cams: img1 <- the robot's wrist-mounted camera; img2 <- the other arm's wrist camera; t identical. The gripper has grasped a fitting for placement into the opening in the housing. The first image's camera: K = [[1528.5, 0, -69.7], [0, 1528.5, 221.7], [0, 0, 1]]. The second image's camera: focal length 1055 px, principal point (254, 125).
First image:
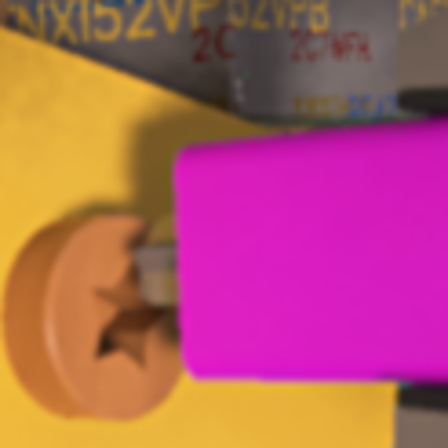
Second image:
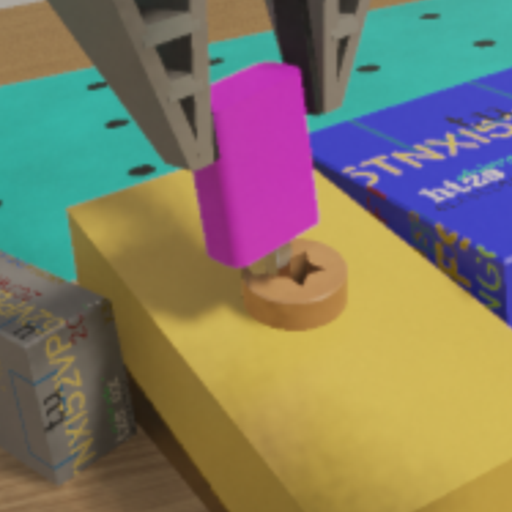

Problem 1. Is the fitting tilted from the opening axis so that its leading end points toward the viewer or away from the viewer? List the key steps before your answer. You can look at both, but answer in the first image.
Leading end at (151, 265)
20 mm back along its center line: (358, 254)
If it were straight, that would be at (338, 257)
The difference has a component of 22.5 px away from the viewer
At about 7.95 px/mm, that's 22.5 / 7.95 = 2.8 mm
Its rear end leans asin(2.8 / 20) = 8° that way, so its leading end points toward the viewer
Final answer: toward
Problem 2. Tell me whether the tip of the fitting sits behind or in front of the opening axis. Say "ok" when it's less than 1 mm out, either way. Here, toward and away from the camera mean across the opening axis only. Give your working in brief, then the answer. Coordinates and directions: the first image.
The first image: leading end at (151, 265), opening at (126, 317)
The second image: leading end at (269, 267), opening at (294, 268)
Let g be the gap along the axis, d the offset away from the first image's camera, and s the offset downward in the first image
s ≈ -4.6 mm
In the first image it looks 2.3 mm out along the axis: 0.71 g + 0.71 d + 0.02 s = 2.3
In the second image it looks -4.4 mm across the axis (right is positive): -0.68 d + 0.73 s = -4.4
Solving: g = 1.8 mm, d = 1.5 mm
Final answer: behind
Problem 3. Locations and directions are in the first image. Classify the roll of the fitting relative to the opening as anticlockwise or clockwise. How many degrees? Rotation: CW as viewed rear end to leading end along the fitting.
12° anticlockwise
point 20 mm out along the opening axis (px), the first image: (308, 316)
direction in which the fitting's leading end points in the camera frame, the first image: [-0.72, 0.06, 0.69]
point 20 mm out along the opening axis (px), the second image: (292, 170)
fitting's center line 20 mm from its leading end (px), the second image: (252, 162)
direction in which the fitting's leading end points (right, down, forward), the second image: [0.14, 0.90, 0.41]
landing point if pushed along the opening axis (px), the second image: (269, 275)
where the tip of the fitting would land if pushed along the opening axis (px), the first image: (136, 265)
